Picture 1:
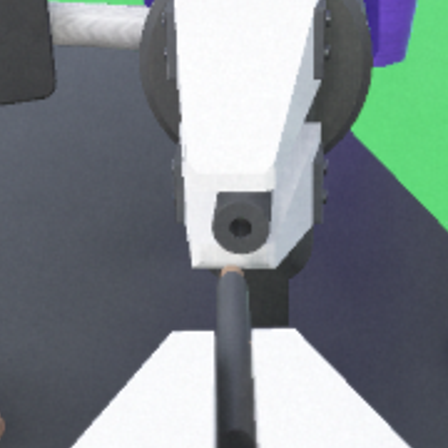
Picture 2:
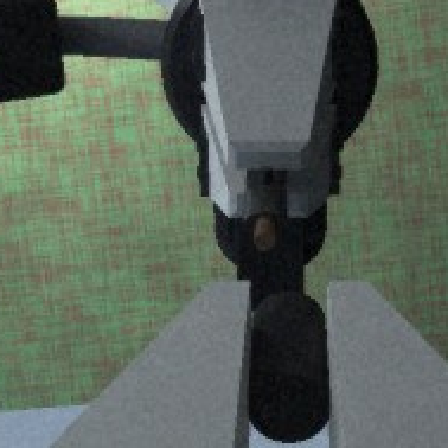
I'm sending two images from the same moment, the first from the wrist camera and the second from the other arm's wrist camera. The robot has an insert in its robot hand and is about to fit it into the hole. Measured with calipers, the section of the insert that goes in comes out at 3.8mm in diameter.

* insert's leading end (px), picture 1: [231, 274]
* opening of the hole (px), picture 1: [240, 228]
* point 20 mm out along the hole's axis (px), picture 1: [234, 272]
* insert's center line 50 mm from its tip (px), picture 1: [236, 431]
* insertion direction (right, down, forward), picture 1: [0.05, -0.51, 0.86]
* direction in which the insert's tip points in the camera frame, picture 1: [-0.03, -0.50, 0.87]
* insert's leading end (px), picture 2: [265, 241]
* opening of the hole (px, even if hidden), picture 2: [289, 322]
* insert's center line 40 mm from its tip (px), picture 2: [266, 174]
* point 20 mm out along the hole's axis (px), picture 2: [289, 265]
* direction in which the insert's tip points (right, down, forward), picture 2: [0.01, 0.42, -0.91]
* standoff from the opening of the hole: 30.0 mm
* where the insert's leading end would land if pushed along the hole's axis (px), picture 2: [261, 323]
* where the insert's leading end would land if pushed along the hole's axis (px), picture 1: [240, 207]
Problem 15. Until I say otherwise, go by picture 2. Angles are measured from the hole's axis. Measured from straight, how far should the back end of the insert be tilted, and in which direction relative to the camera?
4.2°, toward the camera
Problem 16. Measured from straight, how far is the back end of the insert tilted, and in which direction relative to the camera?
4.2°, away from the camera
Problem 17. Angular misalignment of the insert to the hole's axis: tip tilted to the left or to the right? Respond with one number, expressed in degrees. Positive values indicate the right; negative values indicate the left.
0.7
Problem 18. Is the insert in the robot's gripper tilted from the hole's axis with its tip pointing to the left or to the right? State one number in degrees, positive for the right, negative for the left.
0.7
